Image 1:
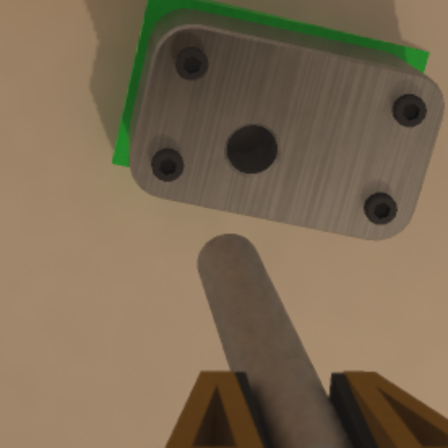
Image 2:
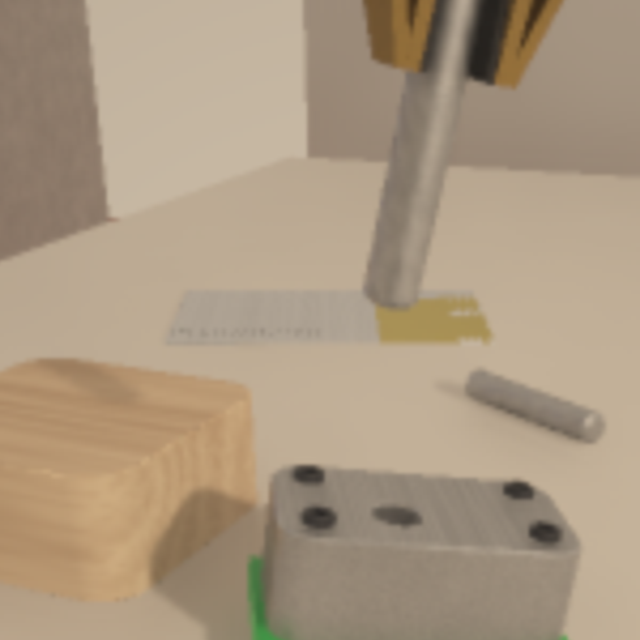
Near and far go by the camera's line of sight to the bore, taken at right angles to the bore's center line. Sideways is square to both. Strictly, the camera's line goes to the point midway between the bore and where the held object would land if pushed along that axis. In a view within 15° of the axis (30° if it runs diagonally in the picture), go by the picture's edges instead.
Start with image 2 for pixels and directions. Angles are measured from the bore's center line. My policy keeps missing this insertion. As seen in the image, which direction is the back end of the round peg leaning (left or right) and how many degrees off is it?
Right, 4 degrees
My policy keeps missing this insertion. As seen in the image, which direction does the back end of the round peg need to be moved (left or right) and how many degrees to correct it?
Left, 4 degrees
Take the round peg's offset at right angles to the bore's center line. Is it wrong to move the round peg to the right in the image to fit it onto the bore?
No
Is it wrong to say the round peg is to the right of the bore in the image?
Yes
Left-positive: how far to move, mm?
-5.1 mm
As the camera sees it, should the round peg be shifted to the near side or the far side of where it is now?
the far side
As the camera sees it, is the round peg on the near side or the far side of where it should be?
the near side
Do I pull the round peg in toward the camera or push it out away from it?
Push it out away from the camera, 5.8 mm.
